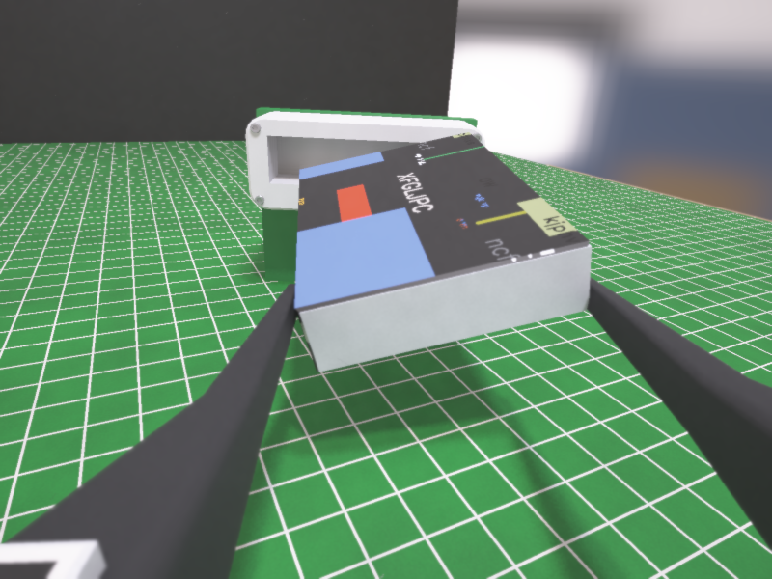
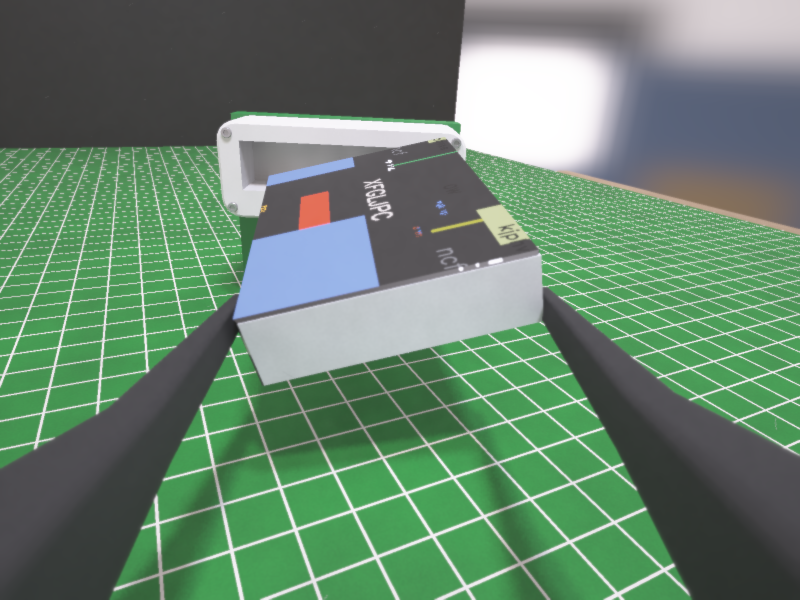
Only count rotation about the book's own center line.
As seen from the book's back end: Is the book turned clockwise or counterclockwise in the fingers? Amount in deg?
Counterclockwise, 10°
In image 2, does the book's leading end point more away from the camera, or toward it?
Away
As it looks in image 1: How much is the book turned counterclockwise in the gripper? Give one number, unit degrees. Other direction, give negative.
10
